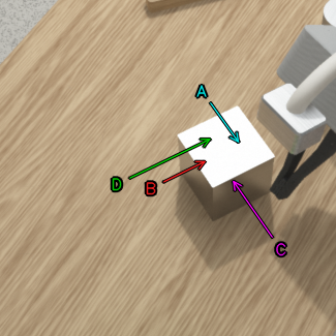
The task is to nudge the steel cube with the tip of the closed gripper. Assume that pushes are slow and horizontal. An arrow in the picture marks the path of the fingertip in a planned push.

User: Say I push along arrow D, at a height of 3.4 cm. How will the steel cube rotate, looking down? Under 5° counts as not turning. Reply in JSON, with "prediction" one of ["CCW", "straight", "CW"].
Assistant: {"prediction": "CW"}
